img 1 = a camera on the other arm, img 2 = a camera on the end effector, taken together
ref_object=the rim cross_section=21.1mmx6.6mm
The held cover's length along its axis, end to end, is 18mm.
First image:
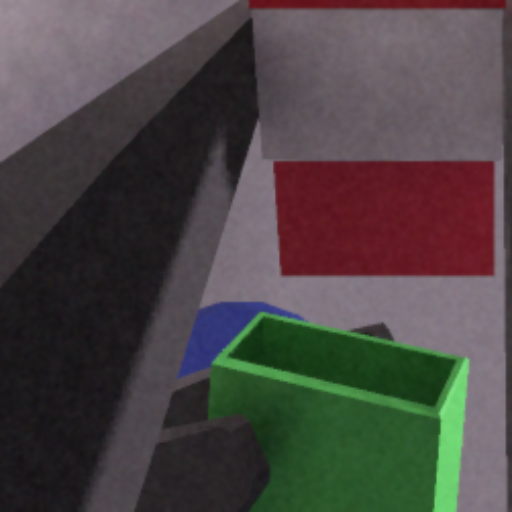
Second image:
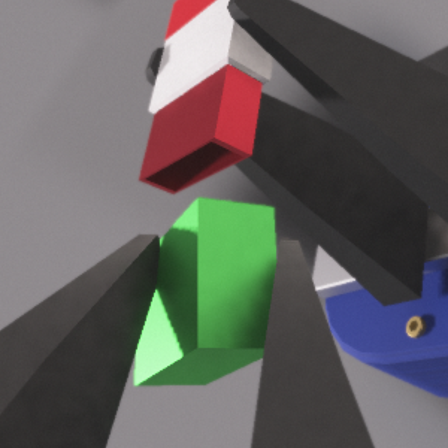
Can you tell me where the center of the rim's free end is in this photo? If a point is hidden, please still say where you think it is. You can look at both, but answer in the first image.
(391, 255)
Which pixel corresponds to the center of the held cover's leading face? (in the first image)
(343, 358)
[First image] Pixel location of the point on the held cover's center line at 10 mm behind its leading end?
(336, 448)
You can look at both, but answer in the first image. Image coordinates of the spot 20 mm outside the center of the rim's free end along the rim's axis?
(396, 418)
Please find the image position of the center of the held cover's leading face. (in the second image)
(201, 234)
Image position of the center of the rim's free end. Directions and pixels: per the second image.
(192, 168)
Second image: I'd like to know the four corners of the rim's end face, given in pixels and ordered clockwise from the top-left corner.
(138, 180), (214, 137), (251, 155), (173, 194)
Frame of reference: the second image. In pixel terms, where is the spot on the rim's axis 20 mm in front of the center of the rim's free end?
(166, 297)
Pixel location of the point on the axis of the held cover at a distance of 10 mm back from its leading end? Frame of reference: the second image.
(202, 306)
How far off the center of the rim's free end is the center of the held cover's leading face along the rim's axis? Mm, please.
11.9 mm
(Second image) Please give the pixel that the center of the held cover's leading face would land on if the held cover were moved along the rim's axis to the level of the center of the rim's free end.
(215, 159)
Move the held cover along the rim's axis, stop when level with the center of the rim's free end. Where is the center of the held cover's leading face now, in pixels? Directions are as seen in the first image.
(338, 259)
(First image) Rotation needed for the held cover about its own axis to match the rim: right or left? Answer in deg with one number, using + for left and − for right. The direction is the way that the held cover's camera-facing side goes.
-14
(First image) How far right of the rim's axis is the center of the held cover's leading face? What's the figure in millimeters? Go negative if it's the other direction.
-5.3
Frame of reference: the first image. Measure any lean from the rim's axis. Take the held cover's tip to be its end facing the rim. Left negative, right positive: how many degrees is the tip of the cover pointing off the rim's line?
6°
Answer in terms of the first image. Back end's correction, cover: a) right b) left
a
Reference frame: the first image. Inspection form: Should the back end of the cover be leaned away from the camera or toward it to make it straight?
The back end should be leaned 8° away from the camera.
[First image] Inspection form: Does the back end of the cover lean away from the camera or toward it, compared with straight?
The back end leans 8° toward the camera.
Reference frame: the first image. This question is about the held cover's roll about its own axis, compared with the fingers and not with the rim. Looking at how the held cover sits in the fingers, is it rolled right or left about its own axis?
right
